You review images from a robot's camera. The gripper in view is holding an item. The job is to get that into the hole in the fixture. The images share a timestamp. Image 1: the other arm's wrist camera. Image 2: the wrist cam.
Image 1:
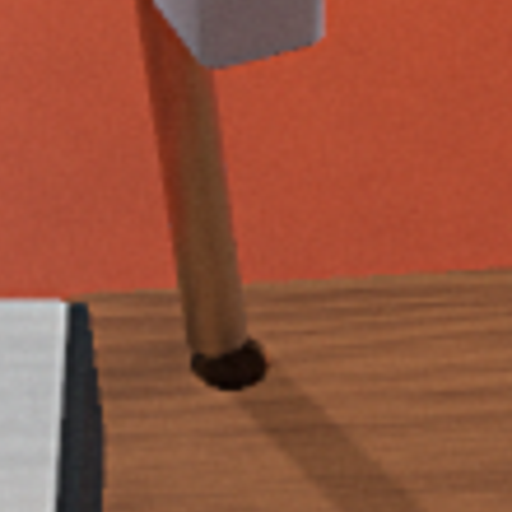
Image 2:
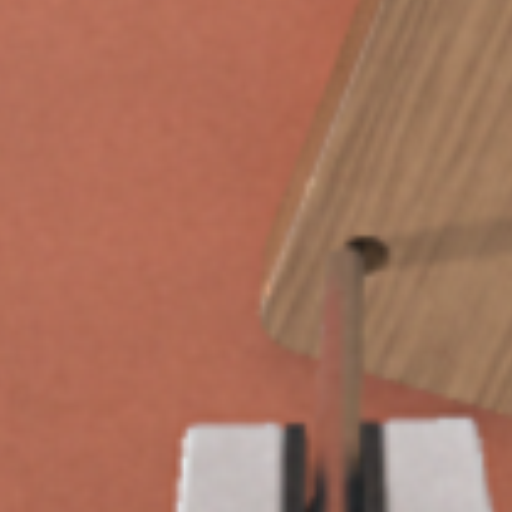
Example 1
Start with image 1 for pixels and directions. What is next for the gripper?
Swing the item's rear end 4 degrees to the right, pivoting on its tip. Move the item 1.1 mm to the right and 2.3 mm nearer to the camera. Then guide it straight in.
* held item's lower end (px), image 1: (216, 334)
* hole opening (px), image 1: (231, 362)
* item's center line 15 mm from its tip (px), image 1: (197, 195)
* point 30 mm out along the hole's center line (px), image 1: (218, 69)
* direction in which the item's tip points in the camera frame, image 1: [0.08, 0.72, 0.69]
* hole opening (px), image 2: (364, 258)
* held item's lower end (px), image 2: (345, 264)
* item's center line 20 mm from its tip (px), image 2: (341, 362)
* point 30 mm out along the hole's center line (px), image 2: (369, 398)
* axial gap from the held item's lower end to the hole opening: 1.2 mm
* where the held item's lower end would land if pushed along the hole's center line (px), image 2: (345, 259)
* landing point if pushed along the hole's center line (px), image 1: (217, 344)
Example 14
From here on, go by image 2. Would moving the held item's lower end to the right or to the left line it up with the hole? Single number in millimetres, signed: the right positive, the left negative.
2.5
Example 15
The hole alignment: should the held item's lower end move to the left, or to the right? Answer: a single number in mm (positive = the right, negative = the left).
2.5
